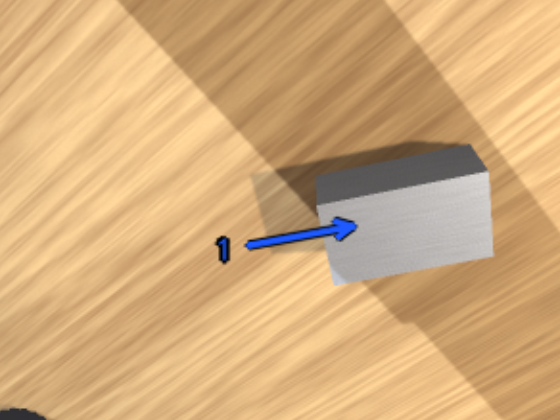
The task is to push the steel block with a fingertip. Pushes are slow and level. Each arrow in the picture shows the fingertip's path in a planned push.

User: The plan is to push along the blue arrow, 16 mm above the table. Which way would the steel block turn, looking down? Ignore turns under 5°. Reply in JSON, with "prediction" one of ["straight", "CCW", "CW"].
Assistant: {"prediction": "straight"}
